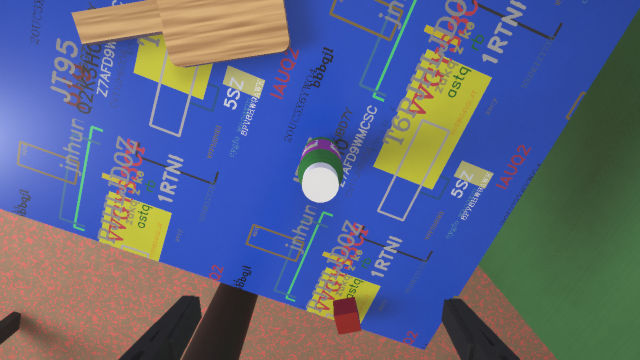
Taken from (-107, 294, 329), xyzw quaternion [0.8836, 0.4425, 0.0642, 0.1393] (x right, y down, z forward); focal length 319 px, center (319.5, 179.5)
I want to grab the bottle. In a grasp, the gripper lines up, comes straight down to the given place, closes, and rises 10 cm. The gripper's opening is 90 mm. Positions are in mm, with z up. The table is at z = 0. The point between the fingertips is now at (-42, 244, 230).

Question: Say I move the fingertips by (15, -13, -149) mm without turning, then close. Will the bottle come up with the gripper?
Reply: No

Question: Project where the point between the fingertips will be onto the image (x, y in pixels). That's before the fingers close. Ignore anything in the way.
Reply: (321, 205)

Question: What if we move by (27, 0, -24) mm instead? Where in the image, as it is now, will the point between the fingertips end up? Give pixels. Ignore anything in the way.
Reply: (356, 311)

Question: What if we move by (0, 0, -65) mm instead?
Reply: (321, 229)
